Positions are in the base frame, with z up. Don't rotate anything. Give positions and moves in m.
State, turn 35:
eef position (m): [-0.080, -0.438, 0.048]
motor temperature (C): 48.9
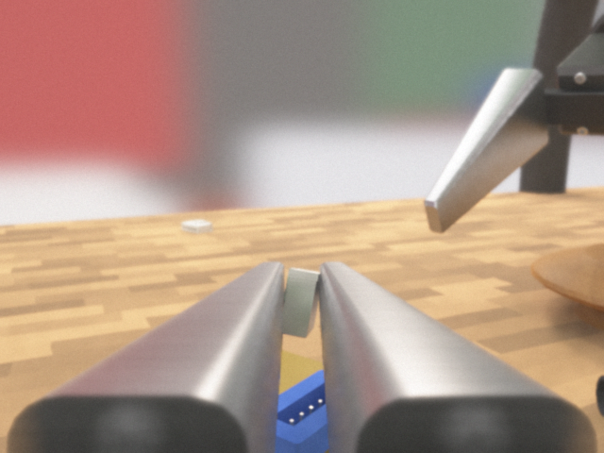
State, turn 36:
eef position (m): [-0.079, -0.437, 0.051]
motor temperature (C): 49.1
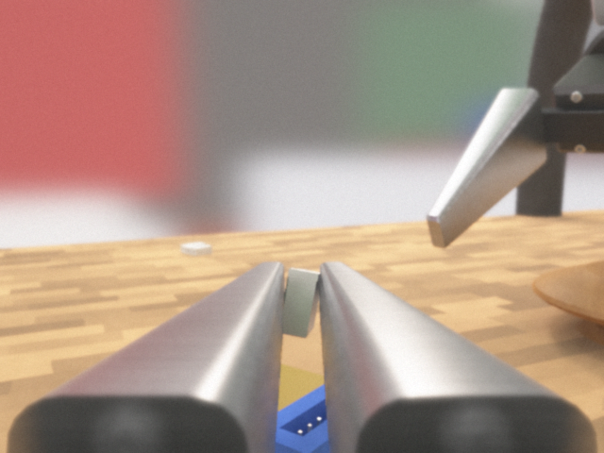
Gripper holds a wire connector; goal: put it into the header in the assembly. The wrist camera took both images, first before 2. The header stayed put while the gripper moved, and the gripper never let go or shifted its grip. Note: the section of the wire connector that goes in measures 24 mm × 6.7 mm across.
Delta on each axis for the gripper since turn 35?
[0.001, 0.001, 0.003]
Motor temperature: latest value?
49.1 C
